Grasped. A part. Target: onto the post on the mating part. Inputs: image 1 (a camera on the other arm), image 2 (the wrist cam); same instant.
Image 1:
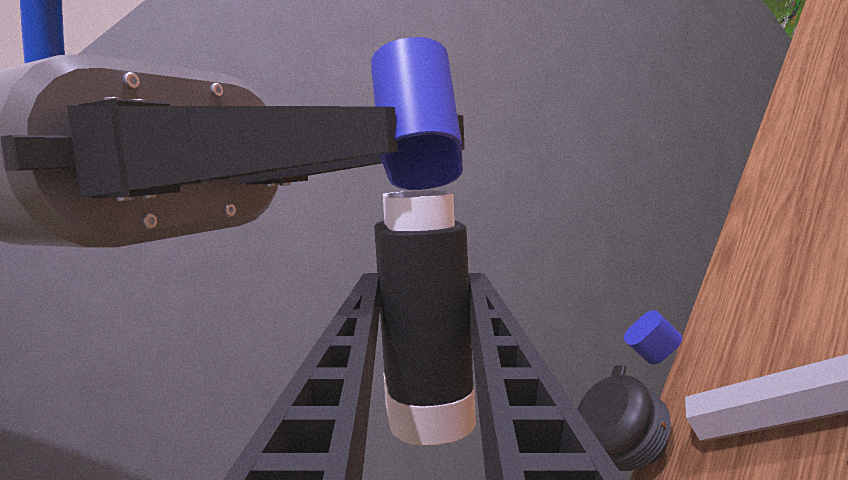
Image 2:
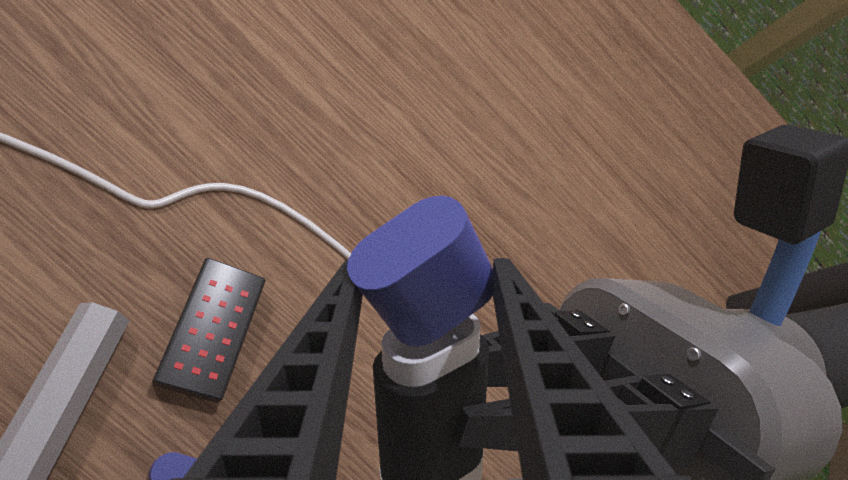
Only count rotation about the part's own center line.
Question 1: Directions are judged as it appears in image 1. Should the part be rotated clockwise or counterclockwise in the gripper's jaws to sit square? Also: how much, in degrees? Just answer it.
counterclockwise, 27.9°
